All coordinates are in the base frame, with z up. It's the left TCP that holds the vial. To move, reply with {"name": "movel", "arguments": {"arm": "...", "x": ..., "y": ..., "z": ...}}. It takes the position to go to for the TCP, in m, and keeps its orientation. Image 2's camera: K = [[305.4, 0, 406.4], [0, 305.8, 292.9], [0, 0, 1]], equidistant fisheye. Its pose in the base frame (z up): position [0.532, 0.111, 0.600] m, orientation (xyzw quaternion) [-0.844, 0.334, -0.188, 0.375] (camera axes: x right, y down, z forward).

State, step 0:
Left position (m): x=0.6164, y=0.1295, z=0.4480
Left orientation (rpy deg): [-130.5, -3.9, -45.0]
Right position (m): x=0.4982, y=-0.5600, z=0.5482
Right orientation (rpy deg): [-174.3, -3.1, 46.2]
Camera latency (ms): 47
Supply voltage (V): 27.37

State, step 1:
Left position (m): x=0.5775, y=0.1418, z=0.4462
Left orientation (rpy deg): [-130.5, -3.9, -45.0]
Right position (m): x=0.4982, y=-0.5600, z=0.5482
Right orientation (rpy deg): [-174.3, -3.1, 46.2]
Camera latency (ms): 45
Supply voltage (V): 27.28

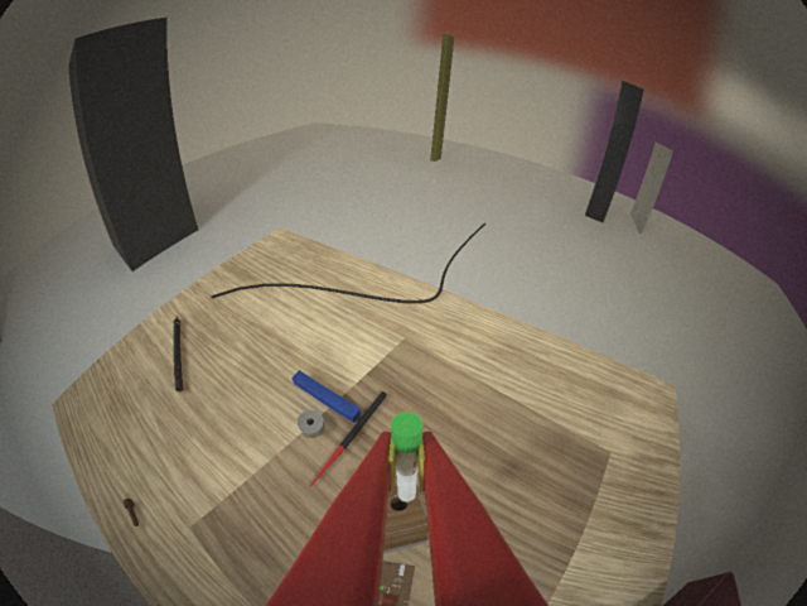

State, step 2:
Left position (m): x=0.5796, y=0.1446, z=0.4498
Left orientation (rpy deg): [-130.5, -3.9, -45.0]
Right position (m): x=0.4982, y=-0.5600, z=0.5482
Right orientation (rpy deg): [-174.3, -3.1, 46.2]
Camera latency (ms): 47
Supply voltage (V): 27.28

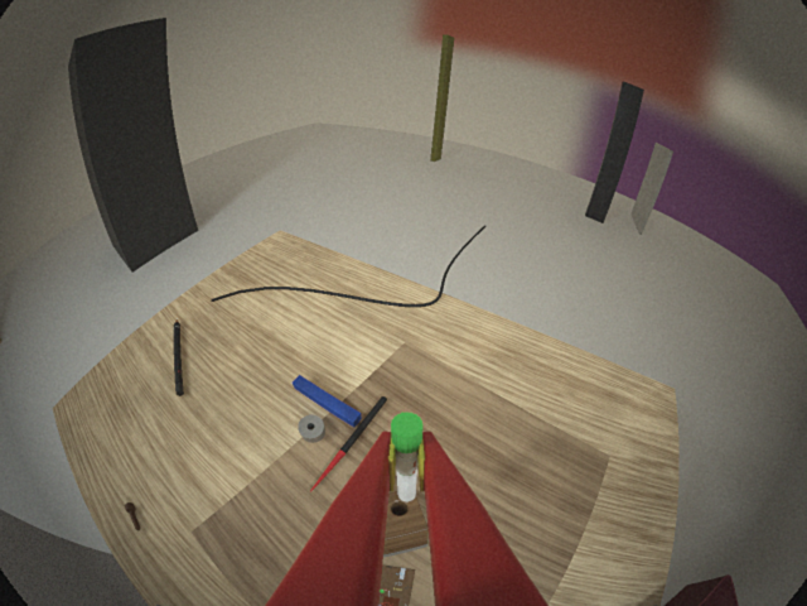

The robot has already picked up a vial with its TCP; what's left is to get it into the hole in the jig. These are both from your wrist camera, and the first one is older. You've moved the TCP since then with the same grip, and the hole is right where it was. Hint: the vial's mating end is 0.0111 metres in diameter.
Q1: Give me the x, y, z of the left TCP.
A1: x=0.5796, y=0.1446, z=0.4498
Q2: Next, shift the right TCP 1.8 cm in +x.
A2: {"name": "movel", "arguments": {"arm": "right", "x": 0.5162, "y": -0.5600, "z": 0.5482}}
